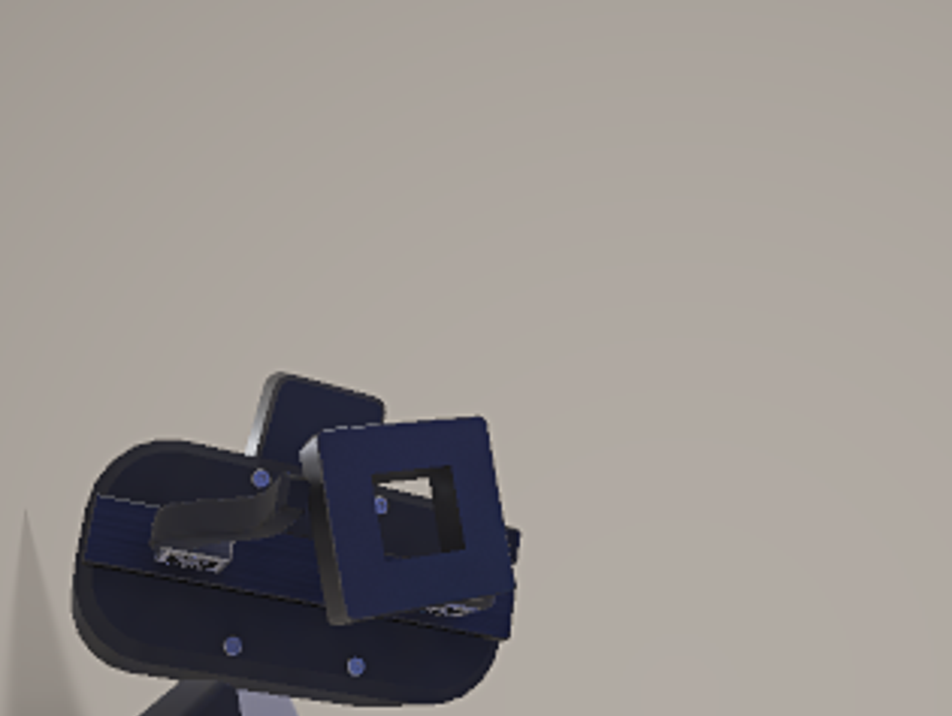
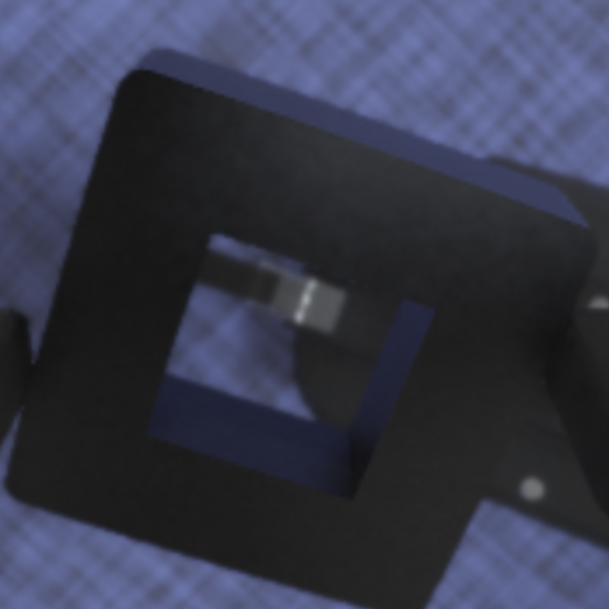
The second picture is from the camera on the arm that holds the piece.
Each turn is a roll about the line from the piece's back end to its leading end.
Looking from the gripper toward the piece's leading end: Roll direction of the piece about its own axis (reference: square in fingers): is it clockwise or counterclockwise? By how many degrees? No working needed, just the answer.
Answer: clockwise, 19.9°

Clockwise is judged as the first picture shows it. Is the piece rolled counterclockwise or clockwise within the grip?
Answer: counterclockwise

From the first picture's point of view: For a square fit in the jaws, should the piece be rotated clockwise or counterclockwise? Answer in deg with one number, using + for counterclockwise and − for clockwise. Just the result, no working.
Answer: -19.9

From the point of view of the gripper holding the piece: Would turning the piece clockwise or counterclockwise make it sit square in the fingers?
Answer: counterclockwise
